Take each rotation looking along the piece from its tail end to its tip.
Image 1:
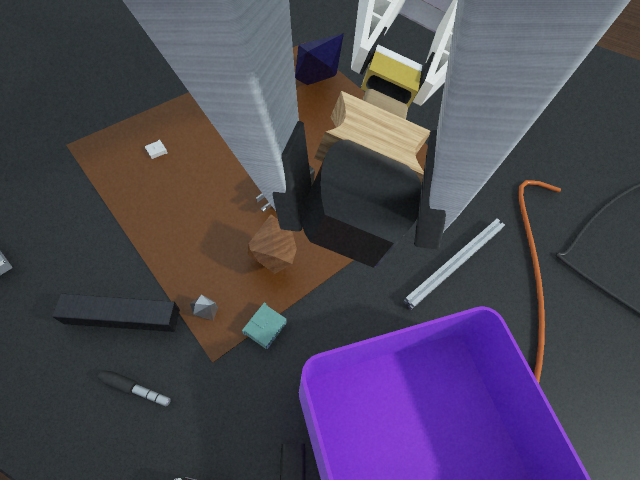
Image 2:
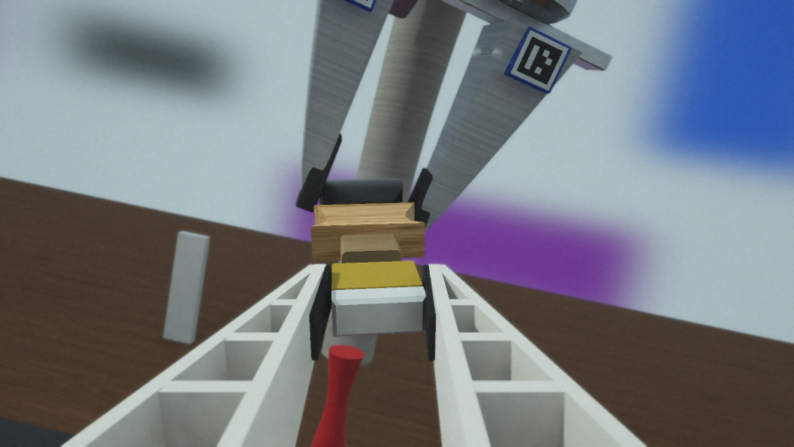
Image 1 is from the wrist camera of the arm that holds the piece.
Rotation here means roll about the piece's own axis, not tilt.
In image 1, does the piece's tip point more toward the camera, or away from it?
away
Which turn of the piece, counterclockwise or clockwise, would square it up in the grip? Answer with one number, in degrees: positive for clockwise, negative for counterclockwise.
-23
